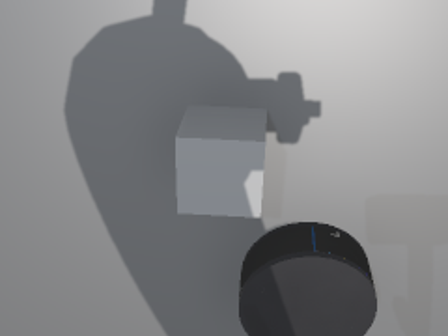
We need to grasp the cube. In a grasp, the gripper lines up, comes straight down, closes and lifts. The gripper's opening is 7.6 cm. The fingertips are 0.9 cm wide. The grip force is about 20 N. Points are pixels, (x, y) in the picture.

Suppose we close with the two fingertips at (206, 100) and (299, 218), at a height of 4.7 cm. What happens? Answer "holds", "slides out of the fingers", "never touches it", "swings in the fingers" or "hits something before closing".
never touches it
